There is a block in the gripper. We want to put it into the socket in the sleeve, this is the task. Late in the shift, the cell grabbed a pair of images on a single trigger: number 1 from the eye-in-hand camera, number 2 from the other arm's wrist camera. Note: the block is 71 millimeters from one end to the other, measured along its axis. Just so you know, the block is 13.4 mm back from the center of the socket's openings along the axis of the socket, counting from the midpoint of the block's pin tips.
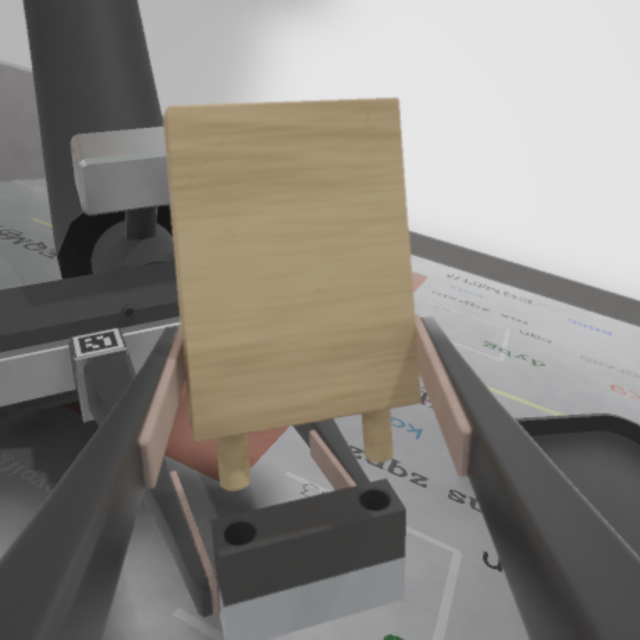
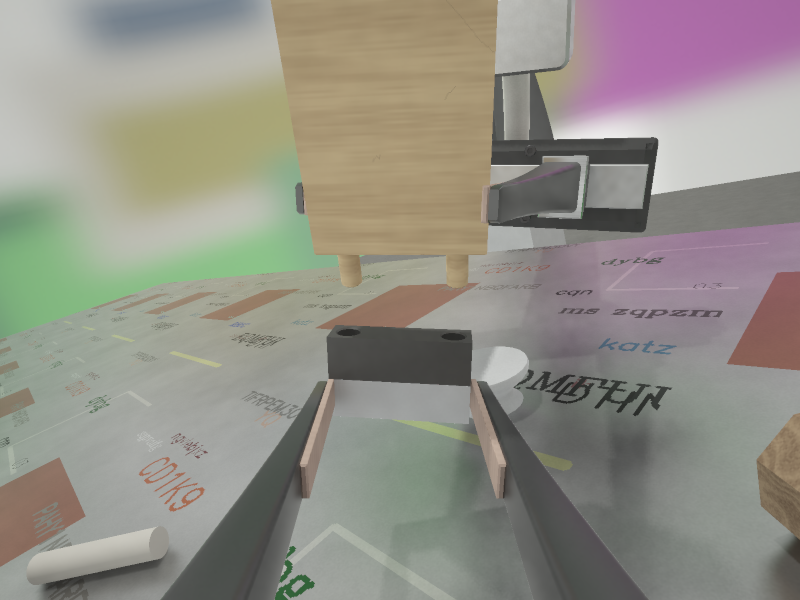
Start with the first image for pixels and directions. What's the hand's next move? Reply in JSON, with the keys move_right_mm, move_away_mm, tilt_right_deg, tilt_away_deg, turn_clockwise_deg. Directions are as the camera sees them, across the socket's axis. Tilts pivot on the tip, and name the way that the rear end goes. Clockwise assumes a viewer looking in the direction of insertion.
{"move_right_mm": -0.4, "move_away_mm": 3.4, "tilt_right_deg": 3, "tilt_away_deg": -15, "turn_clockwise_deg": -1}

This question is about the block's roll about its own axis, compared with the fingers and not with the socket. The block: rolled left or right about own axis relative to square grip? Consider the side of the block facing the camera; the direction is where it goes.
Right
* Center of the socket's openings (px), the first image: (309, 514)
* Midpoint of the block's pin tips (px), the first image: (309, 471)
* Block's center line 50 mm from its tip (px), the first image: (289, 216)
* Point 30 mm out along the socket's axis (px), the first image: (305, 387)
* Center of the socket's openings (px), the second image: (400, 333)
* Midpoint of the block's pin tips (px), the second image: (403, 283)
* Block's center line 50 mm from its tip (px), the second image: (391, 85)
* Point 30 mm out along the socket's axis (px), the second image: (400, 224)
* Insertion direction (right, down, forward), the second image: [0.00, 0.96, 0.28]
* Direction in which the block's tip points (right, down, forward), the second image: [0.06, 0.85, 0.52]
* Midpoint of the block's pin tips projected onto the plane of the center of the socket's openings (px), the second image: (403, 329)
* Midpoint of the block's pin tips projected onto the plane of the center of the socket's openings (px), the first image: (311, 526)

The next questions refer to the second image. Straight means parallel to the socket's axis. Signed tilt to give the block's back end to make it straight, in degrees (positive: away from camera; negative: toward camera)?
+15°

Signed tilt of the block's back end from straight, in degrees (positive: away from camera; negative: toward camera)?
-15°
